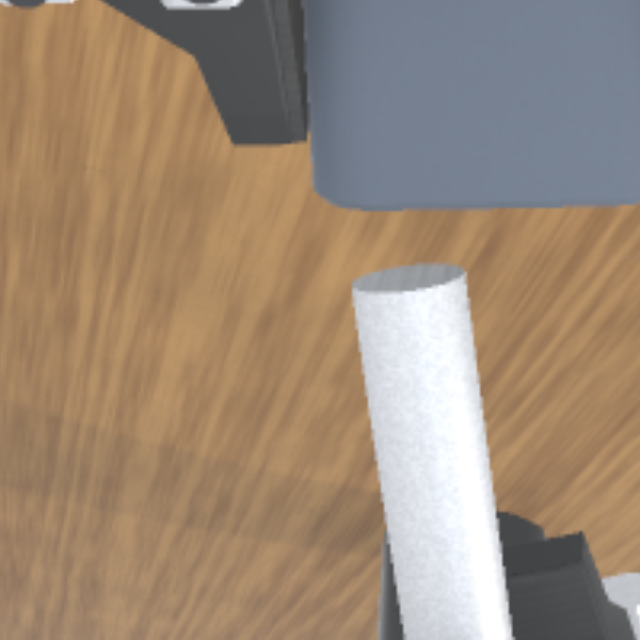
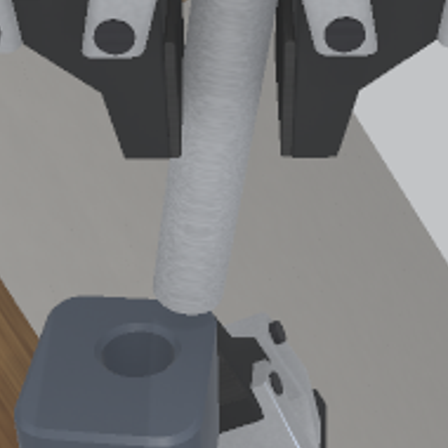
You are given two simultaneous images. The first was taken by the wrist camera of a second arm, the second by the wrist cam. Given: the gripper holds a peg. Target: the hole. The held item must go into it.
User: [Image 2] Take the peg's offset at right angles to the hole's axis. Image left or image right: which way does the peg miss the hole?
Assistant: Image right
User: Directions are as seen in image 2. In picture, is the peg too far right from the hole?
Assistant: Yes
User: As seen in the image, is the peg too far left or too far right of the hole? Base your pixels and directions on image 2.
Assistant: Too far right
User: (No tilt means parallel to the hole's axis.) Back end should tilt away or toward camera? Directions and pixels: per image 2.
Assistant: away
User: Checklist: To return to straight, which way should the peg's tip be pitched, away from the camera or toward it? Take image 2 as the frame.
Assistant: The tip should be pitched 7° toward the camera.
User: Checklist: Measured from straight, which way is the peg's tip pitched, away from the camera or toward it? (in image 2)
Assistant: The tip is pitched 7° away from the camera.
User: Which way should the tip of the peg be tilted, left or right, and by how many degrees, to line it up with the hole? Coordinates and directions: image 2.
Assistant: Right, 8 degrees
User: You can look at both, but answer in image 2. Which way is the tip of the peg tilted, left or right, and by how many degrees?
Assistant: Left, 8 degrees
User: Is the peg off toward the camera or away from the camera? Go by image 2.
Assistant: away from the camera
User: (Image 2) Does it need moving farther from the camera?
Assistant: No.
